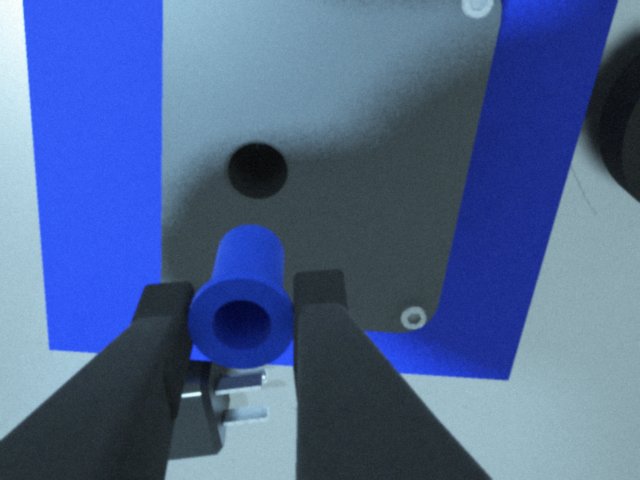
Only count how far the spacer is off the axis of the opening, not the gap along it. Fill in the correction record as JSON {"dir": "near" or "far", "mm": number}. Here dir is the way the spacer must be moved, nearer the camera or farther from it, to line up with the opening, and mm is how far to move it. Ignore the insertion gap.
{"dir": "near", "mm": 3.4}
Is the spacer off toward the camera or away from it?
away
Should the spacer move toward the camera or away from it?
toward
